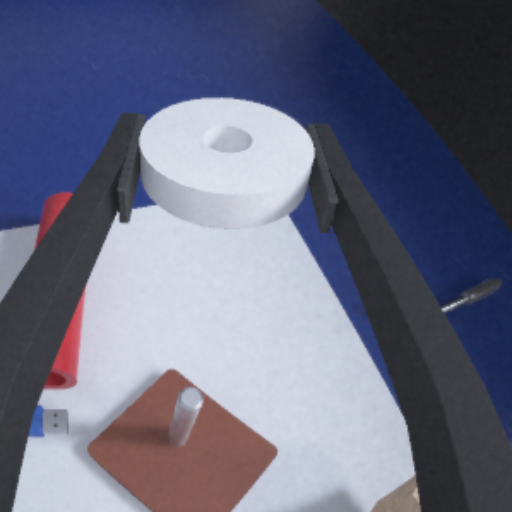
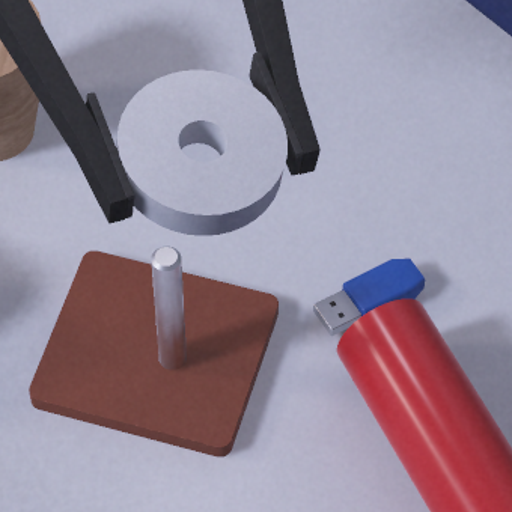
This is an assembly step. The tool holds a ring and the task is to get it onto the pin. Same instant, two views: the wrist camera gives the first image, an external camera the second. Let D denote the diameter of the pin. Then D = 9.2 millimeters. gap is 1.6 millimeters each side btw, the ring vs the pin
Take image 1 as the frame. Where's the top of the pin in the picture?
[190, 397]

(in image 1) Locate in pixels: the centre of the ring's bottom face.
[224, 172]

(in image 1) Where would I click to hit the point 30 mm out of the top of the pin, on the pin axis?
[201, 366]

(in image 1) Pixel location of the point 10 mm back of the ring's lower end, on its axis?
[227, 139]

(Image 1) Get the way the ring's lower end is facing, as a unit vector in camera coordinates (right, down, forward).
[-0.03, 0.79, 0.61]

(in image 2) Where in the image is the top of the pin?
[166, 256]

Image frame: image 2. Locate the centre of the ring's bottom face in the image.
[199, 163]

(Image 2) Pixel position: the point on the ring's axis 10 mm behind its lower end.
[202, 141]

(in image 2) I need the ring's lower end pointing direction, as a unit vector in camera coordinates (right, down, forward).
[-0.08, 0.40, 0.92]

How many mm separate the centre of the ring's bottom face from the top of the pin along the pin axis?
83 mm

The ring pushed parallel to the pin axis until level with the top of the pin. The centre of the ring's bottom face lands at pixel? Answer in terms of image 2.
[205, 334]

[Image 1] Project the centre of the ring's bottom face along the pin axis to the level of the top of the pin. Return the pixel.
[190, 325]

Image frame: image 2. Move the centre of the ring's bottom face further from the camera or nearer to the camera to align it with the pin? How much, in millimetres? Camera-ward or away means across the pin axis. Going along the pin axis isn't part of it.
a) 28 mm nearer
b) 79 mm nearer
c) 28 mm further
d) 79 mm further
c

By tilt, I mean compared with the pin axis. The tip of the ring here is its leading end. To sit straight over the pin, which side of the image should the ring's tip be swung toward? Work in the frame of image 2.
Right

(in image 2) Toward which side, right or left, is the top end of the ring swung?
right

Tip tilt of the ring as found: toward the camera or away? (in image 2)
As found, the tip is tilted 4.6° away from the camera.

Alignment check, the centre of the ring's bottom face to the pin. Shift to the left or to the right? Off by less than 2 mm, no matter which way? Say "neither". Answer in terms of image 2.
Left

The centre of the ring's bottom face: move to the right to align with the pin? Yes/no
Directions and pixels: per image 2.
No
